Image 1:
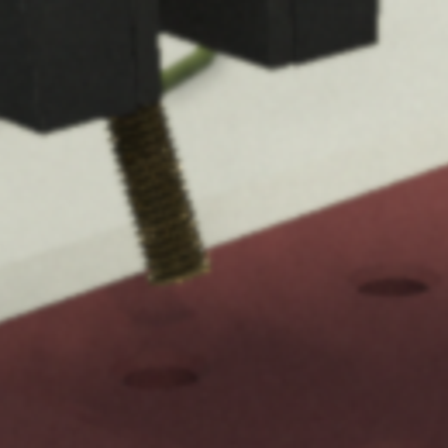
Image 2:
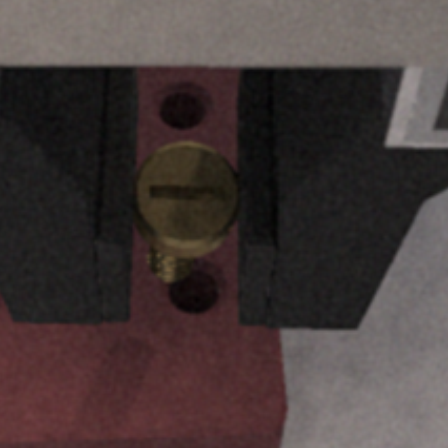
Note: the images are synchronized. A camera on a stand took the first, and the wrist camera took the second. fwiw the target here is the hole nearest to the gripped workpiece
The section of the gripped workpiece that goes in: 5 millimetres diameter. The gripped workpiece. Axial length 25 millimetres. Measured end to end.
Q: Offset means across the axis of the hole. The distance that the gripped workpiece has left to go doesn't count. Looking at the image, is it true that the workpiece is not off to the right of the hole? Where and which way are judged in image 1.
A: No
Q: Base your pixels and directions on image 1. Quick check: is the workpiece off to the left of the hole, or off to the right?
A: It's off to the right.
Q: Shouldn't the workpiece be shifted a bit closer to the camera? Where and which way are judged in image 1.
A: Yes
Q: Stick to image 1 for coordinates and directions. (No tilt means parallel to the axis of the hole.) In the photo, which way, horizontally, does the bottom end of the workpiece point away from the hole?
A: Right
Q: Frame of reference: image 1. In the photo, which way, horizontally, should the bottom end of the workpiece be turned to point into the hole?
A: Left
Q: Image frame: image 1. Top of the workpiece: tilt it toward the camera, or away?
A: Toward
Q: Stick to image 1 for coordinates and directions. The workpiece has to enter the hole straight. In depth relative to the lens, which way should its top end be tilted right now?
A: Toward the lens
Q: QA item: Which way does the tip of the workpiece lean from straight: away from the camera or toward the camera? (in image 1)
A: The tip leans 11.0° toward the camera.
